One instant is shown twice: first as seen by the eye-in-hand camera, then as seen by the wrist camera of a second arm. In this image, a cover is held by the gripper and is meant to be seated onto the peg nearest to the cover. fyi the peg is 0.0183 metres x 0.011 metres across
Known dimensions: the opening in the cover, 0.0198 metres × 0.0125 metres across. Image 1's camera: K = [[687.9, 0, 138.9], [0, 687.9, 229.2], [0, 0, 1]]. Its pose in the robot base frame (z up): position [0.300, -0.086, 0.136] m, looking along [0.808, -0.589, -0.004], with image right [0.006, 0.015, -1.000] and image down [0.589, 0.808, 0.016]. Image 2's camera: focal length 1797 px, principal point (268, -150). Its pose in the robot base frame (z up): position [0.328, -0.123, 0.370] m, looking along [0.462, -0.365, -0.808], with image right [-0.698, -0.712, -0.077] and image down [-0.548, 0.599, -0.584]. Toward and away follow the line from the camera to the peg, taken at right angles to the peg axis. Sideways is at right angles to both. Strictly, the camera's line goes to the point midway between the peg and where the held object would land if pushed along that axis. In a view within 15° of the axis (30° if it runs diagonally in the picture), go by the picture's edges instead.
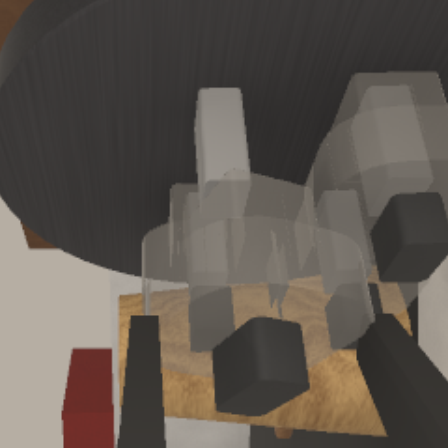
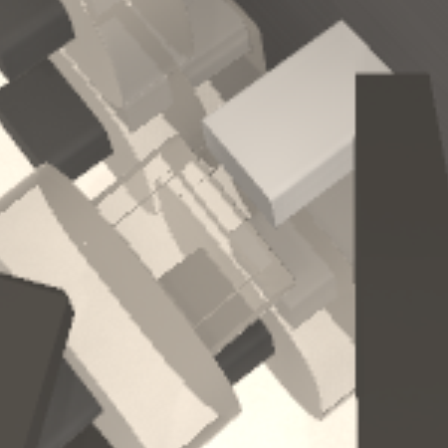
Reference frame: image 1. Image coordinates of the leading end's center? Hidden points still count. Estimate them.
(241, 211)
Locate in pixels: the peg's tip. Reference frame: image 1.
(224, 200)
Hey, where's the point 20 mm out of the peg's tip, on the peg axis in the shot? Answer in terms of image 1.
(231, 273)
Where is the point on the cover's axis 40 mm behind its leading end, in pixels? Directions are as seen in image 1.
(257, 369)
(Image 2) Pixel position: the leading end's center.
(226, 216)
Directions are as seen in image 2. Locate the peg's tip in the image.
(238, 174)
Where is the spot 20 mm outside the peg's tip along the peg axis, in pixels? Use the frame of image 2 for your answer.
(133, 250)
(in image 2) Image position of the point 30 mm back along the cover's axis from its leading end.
(74, 342)
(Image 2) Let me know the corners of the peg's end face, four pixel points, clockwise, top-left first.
(199, 117), (271, 200), (276, 230), (207, 148)
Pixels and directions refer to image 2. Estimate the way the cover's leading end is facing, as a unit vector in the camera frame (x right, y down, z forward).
[0.75, -0.56, 0.35]
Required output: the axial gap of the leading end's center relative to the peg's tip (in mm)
5.0 mm
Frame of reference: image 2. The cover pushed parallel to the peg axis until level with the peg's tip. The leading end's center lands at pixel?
(251, 197)
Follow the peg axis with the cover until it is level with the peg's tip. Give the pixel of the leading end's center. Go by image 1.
(239, 193)
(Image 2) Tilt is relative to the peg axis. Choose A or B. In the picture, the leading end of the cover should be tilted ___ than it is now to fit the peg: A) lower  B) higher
A
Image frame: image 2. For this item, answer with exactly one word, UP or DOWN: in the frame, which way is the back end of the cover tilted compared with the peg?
DOWN
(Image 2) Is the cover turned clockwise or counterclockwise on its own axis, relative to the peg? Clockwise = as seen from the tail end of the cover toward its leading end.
Clockwise
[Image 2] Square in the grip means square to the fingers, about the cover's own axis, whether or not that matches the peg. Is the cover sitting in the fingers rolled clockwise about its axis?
Yes
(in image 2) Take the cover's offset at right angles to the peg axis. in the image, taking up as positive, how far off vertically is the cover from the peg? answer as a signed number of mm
-4.1 mm
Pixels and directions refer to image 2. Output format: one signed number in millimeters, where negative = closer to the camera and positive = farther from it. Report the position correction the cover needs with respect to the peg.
-1.9
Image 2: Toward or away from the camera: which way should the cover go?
Toward the camera
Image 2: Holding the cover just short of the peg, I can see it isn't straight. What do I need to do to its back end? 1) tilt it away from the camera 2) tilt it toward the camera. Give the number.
1
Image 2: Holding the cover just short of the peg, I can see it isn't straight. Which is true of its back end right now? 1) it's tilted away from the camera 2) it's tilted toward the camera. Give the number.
2
